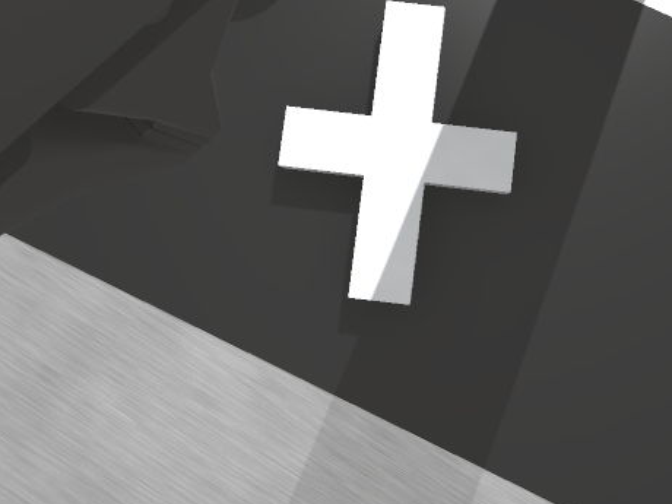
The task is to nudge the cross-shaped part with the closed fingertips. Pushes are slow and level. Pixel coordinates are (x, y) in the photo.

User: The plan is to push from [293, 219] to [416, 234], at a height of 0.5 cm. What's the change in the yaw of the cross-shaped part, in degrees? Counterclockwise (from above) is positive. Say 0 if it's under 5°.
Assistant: 26
